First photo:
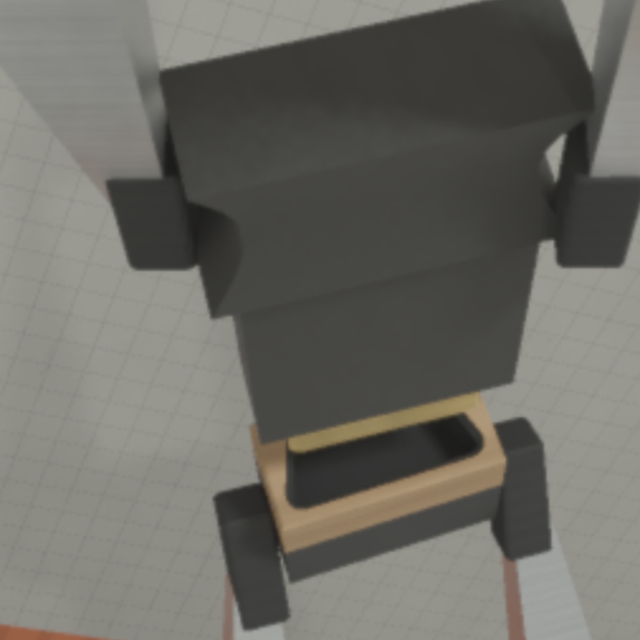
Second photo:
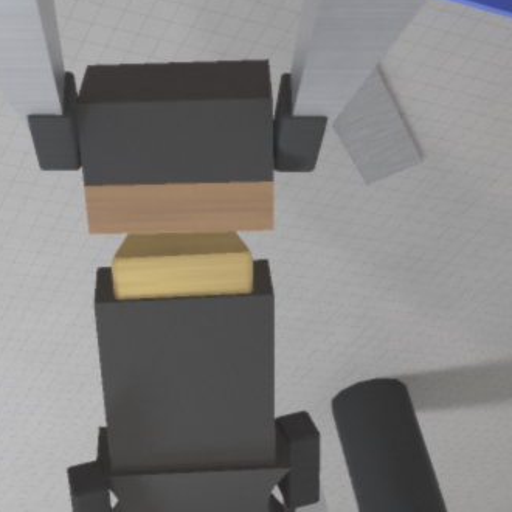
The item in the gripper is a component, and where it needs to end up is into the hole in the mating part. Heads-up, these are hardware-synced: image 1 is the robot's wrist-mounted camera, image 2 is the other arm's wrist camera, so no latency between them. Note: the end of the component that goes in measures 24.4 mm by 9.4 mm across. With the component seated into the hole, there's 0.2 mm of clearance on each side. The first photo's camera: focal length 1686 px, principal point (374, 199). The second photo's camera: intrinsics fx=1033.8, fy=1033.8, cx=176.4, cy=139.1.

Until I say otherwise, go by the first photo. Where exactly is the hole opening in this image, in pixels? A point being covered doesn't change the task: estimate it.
(376, 441)
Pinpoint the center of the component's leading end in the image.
(376, 398)
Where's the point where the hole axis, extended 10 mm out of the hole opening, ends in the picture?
(376, 413)
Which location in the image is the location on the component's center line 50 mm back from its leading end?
(377, 208)
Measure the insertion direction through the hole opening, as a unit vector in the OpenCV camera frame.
[0.00, 0.48, 0.88]
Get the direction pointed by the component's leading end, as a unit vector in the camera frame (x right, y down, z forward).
[0.00, 0.49, 0.87]
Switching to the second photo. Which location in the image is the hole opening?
(182, 209)
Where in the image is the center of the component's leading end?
(181, 241)
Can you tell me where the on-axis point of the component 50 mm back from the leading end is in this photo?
(192, 454)
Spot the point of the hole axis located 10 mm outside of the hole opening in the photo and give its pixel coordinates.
(185, 259)
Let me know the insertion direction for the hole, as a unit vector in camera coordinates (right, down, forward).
[-0.05, -0.89, -0.45]
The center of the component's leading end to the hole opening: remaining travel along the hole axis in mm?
7.9 mm
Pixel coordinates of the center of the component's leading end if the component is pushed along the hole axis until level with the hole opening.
(178, 202)
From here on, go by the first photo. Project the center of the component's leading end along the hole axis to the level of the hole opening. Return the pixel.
(376, 421)
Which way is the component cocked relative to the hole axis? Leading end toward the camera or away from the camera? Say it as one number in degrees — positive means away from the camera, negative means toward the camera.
0
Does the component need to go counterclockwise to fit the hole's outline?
Yes
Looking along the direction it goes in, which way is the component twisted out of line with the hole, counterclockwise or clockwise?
It's twisted 3° clockwise out of line.
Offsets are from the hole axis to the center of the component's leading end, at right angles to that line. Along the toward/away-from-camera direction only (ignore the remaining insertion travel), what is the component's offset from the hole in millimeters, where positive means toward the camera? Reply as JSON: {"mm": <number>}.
{"mm": -2.7}
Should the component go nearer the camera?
Yes
